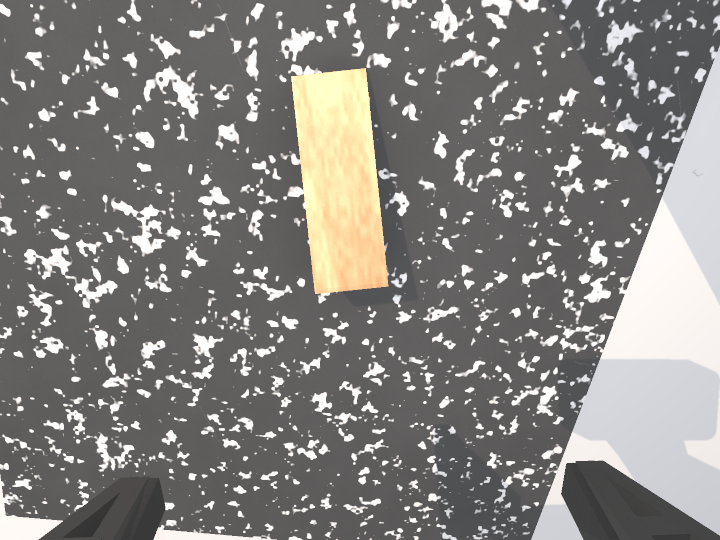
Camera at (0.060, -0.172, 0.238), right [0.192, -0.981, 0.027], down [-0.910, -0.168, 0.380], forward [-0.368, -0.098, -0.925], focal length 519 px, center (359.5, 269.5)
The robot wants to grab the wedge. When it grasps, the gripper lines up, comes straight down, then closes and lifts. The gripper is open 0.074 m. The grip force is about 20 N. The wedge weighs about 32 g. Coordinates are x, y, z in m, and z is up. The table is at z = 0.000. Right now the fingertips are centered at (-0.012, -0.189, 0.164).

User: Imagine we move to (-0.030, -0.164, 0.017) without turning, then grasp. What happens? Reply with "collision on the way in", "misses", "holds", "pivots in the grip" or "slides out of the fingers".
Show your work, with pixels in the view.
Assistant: Open fingertips: (210, 264) and (373, 259)
Their height above the table: 0.017 m
Way in: a finger hits the wedge at (387, 281).
Answer: collision on the way in

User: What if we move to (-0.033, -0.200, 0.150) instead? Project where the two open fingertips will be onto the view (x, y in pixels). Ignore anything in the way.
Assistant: (227, 521) and (553, 509)

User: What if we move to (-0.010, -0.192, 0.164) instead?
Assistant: (182, 485) and (583, 470)

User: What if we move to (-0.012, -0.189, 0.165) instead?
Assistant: (162, 496) and (565, 481)
